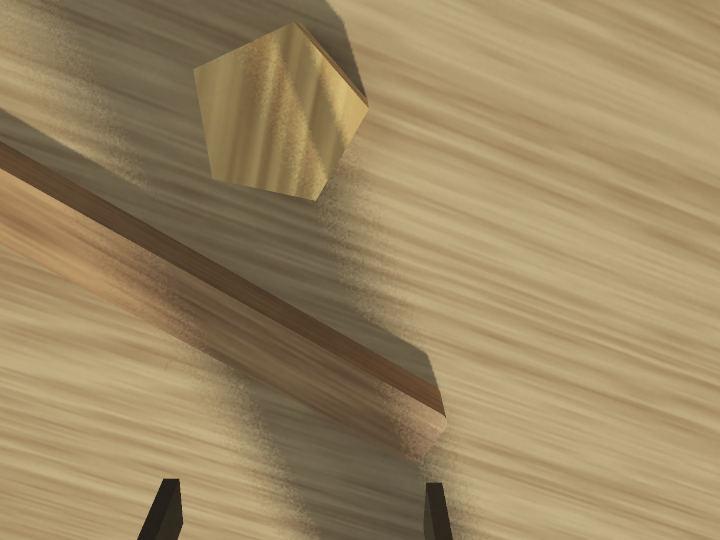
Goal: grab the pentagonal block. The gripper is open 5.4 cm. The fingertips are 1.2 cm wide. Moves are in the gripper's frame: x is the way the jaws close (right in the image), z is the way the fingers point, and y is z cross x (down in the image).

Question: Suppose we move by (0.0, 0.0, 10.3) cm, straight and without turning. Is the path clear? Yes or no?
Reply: No

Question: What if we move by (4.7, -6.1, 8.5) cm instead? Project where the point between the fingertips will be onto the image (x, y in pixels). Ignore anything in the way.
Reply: (474, 161)
